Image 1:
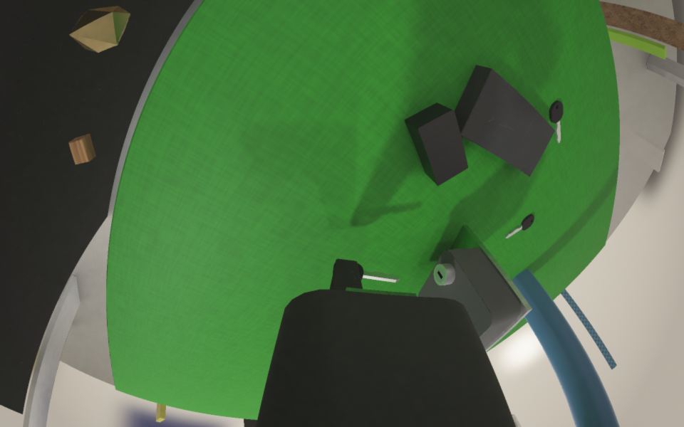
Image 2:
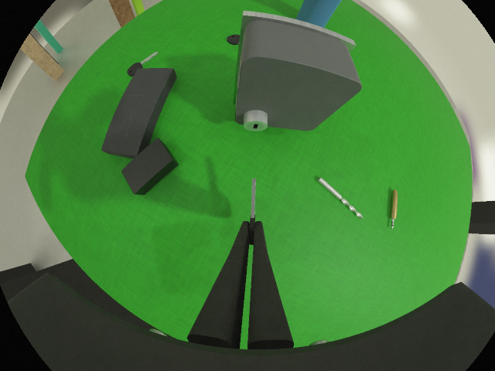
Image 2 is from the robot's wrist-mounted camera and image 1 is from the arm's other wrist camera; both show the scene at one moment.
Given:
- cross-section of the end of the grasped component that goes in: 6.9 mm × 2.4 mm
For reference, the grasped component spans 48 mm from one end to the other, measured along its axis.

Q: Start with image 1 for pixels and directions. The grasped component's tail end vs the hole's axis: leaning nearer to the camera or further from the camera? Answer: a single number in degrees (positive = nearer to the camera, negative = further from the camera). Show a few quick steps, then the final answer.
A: Tip at (399, 278)
30 mm back along its center line: (358, 272)
If it were straight, that would be at (360, 281)
The difference has a component of 2.6 px further from the camera
At about 0.49 px/mm, that's 2.6 / 0.49 = 5.3 mm
Its tail end leans asin(5.3 / 30) = 10° that way, so its tip points nearer to the camera
So: -10
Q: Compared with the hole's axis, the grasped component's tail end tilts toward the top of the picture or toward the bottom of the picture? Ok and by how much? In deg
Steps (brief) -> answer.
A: Tip at (399, 278)
30 mm back along its center line: (358, 272)
If it were straight, that would be at (360, 281)
The difference has a component of 9.2 px toward the top of the picture
At about 1.43 px/mm, that's 9.2 / 1.43 = 6.4 mm
Its tail end leans asin(6.4 / 30) = 12° that way, so its tip points toward the bottom of the picture
So: 12 deg up
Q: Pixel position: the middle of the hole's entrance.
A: (440, 274)
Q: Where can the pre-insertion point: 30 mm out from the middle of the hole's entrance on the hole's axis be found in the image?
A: (408, 278)
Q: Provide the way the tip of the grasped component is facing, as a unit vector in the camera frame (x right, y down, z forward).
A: [0.98, 0.18, 0.04]
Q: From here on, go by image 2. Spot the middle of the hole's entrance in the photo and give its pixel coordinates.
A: (255, 126)
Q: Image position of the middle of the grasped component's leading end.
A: (254, 178)
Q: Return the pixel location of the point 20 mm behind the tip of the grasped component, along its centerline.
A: (253, 206)
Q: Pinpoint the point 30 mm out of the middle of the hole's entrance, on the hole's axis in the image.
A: (255, 166)
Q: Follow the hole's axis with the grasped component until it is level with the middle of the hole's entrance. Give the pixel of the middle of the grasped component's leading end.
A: (254, 126)
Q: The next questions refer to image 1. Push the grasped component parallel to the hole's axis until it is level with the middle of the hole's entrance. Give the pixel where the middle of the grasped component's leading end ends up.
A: (440, 274)
